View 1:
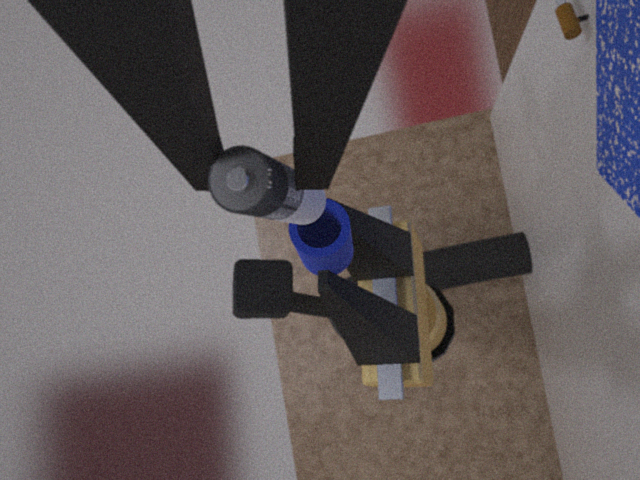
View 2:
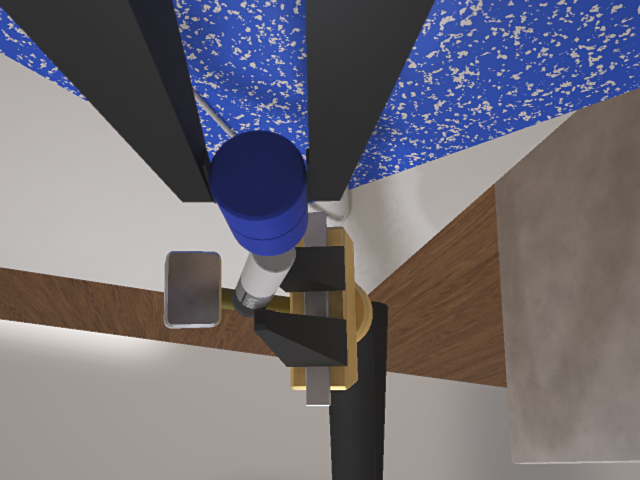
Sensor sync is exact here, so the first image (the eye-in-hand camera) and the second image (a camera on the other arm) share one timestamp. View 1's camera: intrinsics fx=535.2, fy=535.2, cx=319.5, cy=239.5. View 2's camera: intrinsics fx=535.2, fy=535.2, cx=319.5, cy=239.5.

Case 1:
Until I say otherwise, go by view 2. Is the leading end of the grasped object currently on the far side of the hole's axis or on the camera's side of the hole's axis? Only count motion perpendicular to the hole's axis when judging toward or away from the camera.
camera's side
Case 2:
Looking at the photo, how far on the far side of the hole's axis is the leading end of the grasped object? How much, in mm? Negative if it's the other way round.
-2
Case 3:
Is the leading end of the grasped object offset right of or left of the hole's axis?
left
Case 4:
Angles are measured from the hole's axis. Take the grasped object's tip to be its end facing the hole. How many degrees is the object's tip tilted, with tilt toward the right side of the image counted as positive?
17°
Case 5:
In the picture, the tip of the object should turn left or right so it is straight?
left
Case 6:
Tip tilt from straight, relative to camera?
4° away from the camera.
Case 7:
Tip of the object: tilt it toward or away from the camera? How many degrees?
Toward, 4°
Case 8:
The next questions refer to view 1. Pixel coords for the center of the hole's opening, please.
(319, 226)
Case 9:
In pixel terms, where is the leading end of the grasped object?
(302, 200)
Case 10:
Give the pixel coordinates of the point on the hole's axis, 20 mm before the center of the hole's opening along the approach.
(312, 206)
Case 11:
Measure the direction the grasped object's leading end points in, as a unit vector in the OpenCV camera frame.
[0.23, 0.02, 0.97]
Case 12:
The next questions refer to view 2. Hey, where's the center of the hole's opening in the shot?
(269, 218)
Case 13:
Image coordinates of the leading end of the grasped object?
(274, 251)
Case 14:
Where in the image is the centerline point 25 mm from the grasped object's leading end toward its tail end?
(260, 278)
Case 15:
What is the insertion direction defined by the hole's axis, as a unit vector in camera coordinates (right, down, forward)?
[0.01, -0.28, -0.96]
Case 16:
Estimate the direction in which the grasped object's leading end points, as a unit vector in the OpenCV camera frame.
[0.27, -0.41, -0.87]
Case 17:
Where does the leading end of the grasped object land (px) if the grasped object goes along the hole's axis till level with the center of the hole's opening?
(266, 226)
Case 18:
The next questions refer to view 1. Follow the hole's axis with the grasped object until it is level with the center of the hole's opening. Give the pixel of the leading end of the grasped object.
(312, 228)
